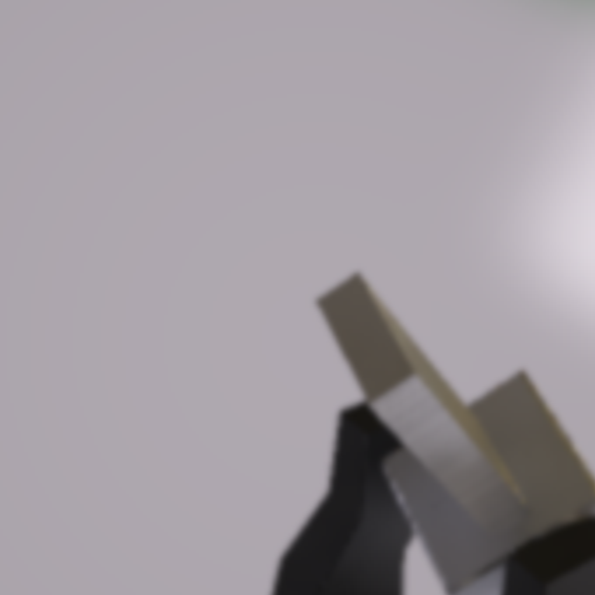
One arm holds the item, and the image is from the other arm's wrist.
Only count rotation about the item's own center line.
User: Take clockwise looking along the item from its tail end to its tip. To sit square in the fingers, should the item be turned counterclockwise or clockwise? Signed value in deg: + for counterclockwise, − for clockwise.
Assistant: -18
